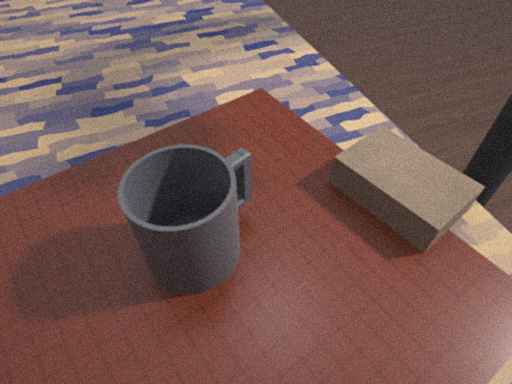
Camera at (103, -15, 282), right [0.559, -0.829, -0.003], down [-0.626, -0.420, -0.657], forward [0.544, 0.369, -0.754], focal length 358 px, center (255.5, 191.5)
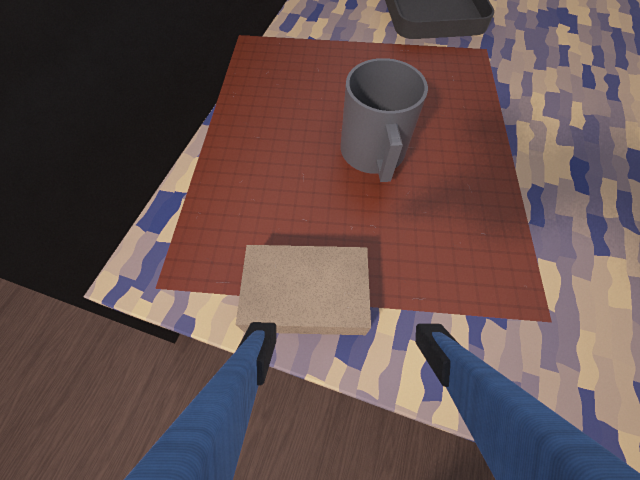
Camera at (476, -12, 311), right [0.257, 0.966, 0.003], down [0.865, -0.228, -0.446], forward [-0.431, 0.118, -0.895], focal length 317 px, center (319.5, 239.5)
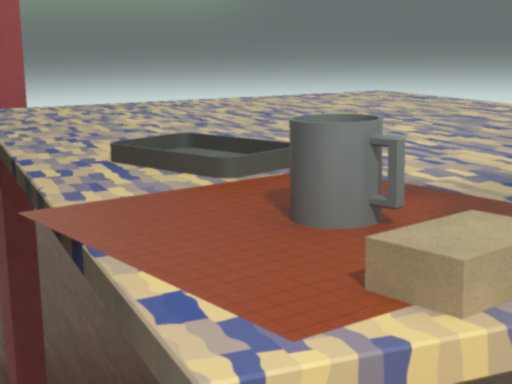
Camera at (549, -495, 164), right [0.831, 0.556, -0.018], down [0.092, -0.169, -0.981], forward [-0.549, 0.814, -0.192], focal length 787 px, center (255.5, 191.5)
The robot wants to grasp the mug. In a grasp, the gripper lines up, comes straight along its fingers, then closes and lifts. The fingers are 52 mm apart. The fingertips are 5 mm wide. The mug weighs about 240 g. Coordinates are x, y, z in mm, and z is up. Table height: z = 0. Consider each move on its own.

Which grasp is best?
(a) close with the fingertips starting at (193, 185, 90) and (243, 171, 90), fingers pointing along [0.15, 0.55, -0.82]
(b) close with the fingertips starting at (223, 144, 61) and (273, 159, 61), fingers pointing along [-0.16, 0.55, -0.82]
(b)

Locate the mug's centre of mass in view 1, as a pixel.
(193, 222)

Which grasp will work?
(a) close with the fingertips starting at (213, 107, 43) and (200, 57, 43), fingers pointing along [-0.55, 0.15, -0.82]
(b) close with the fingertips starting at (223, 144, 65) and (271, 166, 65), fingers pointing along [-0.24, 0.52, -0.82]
(b)

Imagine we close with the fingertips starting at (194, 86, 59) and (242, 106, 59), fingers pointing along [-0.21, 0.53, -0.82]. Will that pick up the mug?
No

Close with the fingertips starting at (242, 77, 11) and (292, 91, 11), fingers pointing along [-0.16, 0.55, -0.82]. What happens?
The fingers miss it, and close on air.

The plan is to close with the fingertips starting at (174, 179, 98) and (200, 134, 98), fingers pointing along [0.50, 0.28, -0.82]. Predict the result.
The fingers miss it, and close on air.
